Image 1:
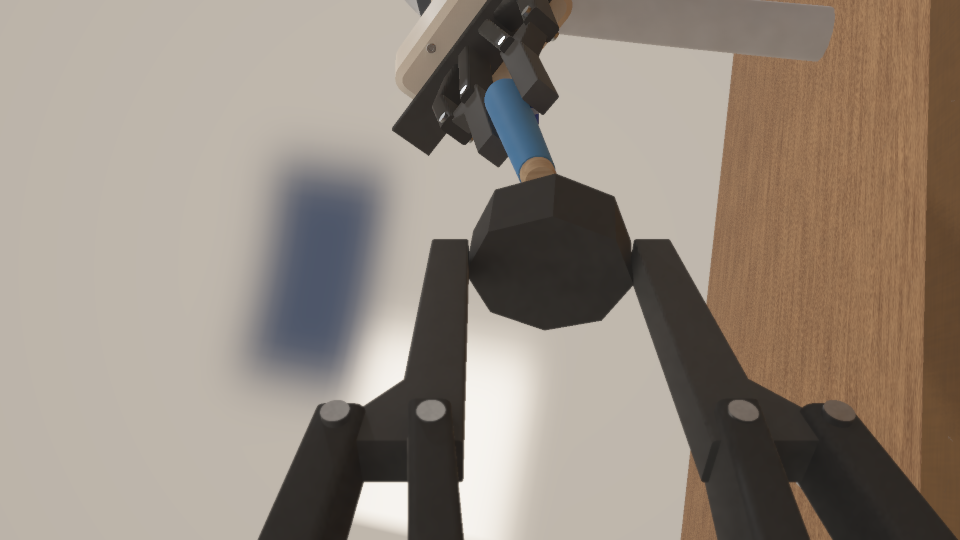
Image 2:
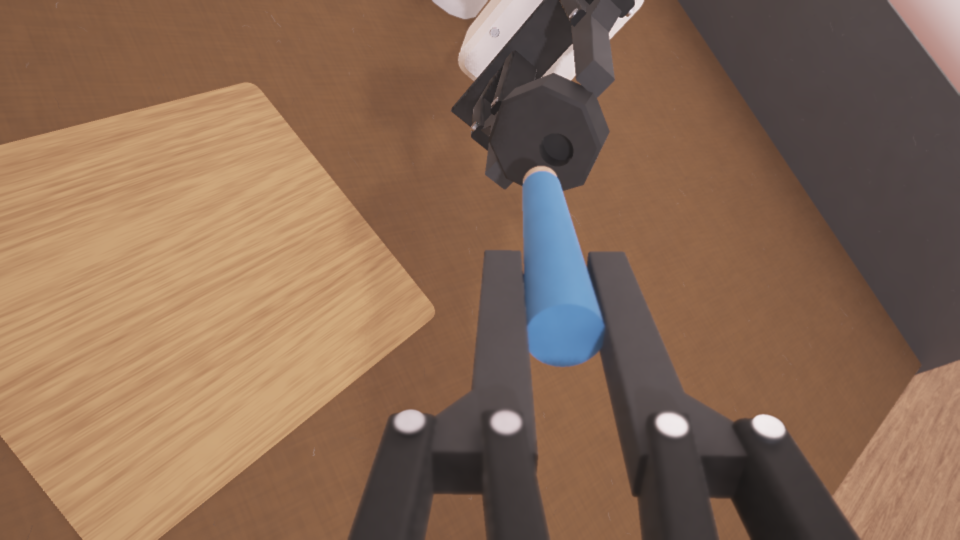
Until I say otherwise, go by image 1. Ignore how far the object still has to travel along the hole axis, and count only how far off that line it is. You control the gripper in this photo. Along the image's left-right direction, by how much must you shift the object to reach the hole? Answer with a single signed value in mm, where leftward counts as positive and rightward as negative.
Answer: -1.7 mm
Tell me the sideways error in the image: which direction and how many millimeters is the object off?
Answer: Left, 1.7 mm
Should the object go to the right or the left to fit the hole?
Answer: It should go to the right.
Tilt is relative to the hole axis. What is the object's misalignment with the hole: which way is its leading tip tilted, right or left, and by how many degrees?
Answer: Right, 12.7 degrees
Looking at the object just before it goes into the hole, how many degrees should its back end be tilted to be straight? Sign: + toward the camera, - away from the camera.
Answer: +14.4°
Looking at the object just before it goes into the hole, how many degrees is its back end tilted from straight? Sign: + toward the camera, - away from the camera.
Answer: -14.4°
